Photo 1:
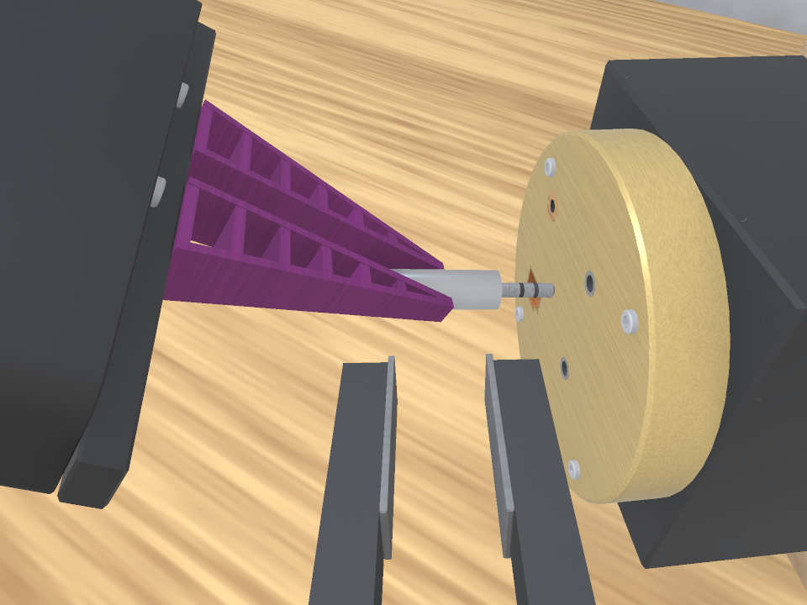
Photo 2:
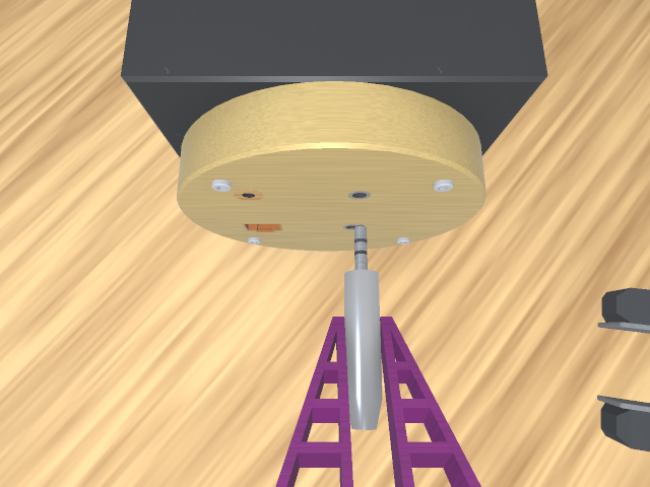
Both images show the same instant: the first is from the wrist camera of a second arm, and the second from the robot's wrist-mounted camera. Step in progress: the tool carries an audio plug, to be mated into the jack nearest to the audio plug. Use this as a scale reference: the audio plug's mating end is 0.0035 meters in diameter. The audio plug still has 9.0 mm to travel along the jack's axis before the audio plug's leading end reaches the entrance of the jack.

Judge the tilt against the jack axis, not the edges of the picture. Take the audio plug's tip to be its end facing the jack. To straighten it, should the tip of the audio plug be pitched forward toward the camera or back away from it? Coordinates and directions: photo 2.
The tip should be pitched forward toward the camera.

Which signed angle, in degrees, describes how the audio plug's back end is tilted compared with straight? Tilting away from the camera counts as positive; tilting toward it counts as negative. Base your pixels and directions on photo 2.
-4.6°

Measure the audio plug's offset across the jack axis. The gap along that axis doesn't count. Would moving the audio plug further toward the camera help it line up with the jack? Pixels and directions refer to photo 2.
Yes

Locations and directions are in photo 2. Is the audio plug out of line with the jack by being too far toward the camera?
No

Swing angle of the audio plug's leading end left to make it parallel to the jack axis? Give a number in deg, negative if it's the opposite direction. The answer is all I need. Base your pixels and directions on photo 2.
+0.4

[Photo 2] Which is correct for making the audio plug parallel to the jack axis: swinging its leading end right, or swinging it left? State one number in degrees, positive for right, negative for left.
-0.4
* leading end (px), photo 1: [552, 290]
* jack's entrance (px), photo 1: [590, 283]
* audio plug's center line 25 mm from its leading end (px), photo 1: [450, 289]
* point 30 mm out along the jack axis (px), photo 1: [466, 291]
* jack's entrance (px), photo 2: [359, 195]
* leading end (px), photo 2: [360, 226]
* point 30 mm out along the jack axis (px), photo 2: [362, 300]
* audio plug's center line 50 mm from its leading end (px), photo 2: [363, 416]
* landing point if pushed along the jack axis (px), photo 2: [359, 196]
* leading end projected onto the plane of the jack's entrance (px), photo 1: [589, 288]

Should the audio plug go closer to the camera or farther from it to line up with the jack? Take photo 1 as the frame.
Closer

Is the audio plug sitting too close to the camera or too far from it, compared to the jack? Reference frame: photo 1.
Too far

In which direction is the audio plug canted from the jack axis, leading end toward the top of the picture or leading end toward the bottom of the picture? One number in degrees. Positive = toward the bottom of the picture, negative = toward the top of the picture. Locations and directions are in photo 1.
+3.9

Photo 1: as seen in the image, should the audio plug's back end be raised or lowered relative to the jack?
it should be lowered.
